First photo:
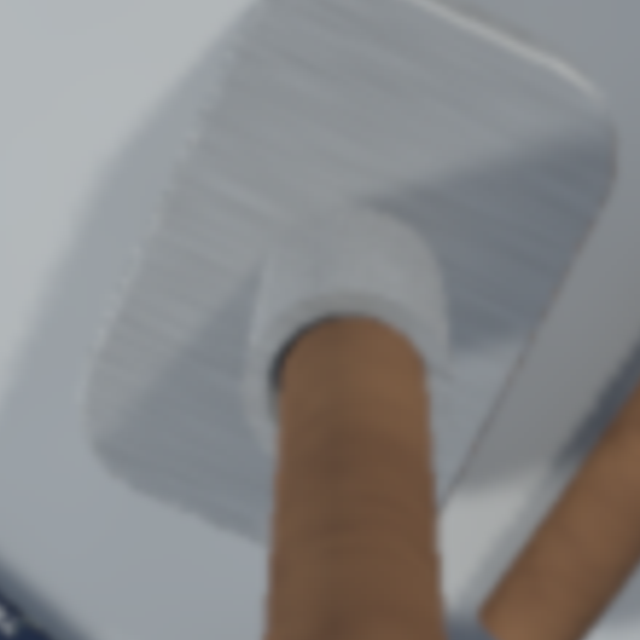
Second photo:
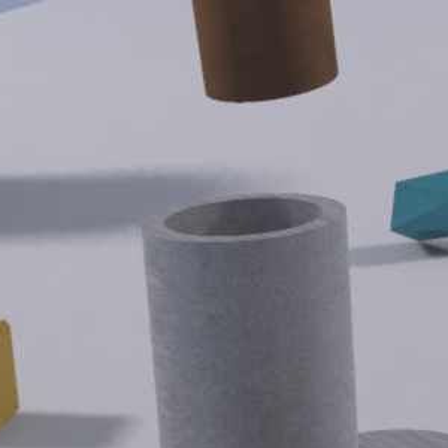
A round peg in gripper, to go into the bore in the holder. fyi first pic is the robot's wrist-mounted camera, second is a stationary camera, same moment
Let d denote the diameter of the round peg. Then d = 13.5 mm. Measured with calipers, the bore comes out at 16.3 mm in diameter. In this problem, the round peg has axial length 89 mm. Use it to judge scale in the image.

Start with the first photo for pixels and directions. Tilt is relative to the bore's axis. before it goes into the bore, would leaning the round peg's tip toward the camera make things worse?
yes
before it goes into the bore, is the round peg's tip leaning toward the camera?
yes
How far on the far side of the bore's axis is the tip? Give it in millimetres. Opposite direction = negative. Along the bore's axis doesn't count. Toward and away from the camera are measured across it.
-5.1
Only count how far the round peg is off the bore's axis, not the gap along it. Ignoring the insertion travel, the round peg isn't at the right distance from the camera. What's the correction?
Move it farther from the camera.
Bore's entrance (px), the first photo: x=348, y=391
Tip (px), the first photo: x=354, y=383
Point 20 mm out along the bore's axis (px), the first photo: x=345, y=461
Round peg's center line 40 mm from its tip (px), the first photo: x=354, y=604
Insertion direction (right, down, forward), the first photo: [0.01, -0.32, 0.95]
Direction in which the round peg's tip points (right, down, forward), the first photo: [0.00, -0.43, 0.90]
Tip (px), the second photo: x=271, y=82
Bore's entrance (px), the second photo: x=243, y=216
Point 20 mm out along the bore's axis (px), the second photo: x=229, y=17
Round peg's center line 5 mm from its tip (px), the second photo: x=265, y=33
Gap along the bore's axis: 12.8 mm
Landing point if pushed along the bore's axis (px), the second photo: x=279, y=206
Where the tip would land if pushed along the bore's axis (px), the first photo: x=355, y=343
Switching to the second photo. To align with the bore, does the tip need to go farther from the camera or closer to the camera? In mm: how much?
Closer, 3.4 mm
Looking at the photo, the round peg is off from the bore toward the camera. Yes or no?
No
